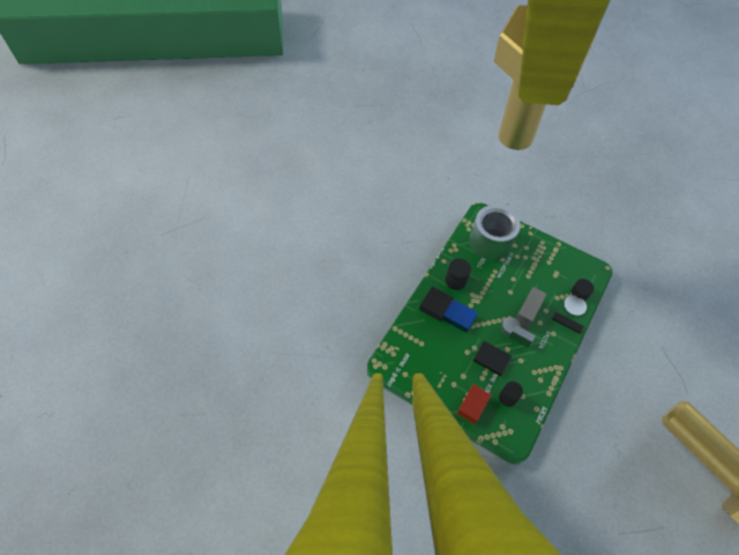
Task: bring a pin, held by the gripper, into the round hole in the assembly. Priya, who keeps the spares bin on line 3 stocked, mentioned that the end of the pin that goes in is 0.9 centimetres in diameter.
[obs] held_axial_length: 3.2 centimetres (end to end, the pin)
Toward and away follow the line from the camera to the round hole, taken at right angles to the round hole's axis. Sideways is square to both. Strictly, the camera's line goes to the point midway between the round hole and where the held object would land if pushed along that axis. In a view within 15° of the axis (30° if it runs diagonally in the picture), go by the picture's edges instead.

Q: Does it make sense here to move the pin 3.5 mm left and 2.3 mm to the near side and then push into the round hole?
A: Not yet. That move goes the wrong way. Tilt the pin's tail end 3° to the far side, pivoting on its leading end. Shift the pin 3.5 mm right and 2.3 mm to the near side. Then guide it straight in.
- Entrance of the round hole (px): x=498, y=222
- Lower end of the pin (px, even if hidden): x=515, y=139
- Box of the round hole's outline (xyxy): [482, 210, 513, 235]
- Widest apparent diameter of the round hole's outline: 31 px
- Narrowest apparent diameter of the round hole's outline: 24 px
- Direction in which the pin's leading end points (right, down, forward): [0.01, 0.48, 0.88]
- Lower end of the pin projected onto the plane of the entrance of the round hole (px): x=488, y=213
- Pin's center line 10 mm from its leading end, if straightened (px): x=525, y=109
